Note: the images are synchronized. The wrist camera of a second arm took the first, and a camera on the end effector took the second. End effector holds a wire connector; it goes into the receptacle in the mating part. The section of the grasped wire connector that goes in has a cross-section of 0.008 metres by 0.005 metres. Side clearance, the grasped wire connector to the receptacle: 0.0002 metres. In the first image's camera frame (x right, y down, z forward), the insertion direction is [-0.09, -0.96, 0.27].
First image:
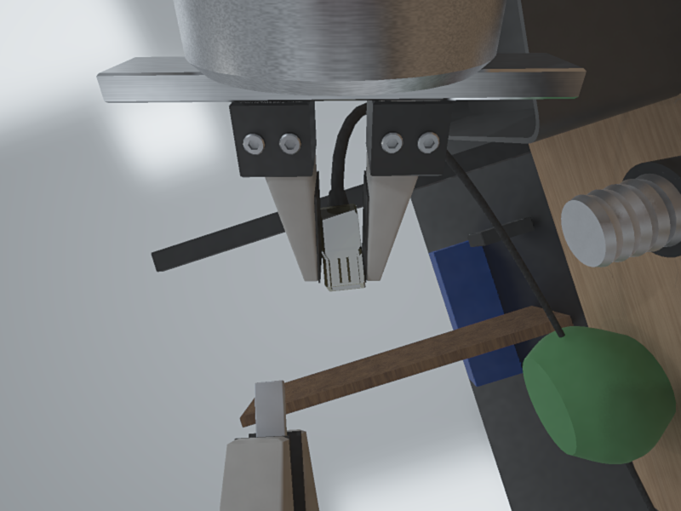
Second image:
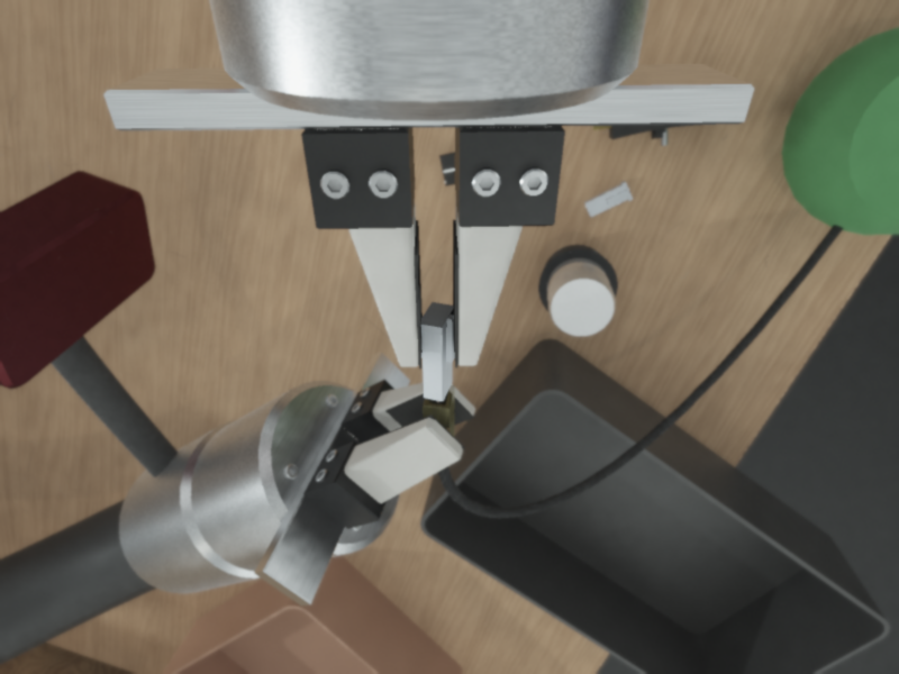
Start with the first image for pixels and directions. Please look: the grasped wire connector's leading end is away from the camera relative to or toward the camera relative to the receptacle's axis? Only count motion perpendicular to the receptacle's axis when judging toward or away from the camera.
away
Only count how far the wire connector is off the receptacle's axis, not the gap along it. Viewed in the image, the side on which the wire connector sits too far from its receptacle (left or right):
Left
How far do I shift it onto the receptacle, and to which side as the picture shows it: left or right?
24 mm to the right
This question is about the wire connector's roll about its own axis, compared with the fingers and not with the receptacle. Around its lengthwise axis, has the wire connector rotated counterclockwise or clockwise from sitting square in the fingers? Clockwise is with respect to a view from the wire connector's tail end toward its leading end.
clockwise
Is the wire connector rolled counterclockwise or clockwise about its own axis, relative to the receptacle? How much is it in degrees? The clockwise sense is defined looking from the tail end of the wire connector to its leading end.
clockwise, 8.5 degrees
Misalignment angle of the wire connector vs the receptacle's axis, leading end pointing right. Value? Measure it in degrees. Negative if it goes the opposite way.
-0.1
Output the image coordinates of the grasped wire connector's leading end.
(269, 381)
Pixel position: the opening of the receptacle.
(345, 287)
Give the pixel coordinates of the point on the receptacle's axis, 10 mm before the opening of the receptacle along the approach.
(349, 322)
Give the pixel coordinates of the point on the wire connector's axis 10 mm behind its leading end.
(271, 418)
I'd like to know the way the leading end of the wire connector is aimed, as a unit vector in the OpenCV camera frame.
[-0.09, -0.96, 0.27]
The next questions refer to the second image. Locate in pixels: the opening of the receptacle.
(438, 395)
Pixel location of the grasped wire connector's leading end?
(438, 390)
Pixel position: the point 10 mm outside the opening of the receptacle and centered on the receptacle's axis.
(438, 369)
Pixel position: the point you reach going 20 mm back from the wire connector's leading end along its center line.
(436, 322)
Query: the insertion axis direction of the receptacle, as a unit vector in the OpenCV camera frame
[0.00, 0.81, 0.58]
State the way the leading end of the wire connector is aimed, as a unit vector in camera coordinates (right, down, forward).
[0.00, 0.81, 0.58]
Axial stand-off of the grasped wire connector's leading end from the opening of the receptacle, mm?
24 mm
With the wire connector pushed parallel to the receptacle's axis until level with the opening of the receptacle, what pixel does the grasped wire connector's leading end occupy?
(439, 456)
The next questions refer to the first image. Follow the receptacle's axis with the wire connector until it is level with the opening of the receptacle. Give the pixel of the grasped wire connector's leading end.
(266, 299)
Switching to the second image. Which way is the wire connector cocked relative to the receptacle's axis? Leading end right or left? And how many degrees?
0.0 degrees
